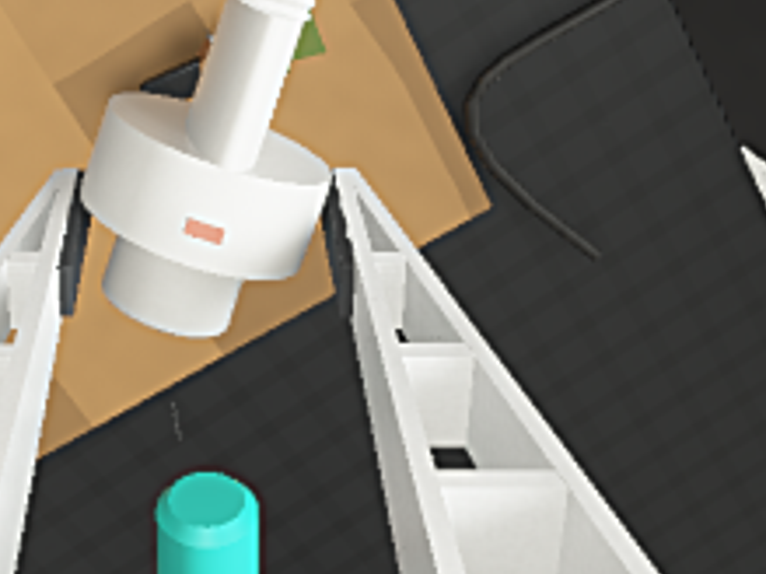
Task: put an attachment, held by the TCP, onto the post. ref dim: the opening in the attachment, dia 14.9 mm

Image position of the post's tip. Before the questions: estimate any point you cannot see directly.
(206, 499)
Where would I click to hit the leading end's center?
(164, 303)
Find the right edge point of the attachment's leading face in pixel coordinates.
(226, 323)
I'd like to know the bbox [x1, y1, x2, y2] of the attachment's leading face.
[100, 271, 226, 338]
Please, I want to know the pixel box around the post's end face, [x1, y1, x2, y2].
[168, 472, 245, 527]
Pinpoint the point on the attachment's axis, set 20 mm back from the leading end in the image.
(206, 179)
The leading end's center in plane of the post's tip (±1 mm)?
no
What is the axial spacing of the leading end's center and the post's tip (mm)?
21.5
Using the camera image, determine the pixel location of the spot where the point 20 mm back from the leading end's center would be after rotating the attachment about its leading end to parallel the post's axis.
(162, 179)
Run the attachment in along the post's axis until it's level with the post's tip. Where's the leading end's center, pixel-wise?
(165, 428)
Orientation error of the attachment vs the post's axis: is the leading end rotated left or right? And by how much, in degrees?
19° left
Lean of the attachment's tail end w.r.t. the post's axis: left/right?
right
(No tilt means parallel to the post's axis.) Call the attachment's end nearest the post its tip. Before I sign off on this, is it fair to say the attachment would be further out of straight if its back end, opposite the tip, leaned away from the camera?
Yes
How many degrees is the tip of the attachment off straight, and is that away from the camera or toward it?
8°, toward the camera
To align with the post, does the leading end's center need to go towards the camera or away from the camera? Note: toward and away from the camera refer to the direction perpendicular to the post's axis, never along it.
towards
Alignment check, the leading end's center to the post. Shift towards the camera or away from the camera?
towards
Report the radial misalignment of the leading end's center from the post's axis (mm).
16.4
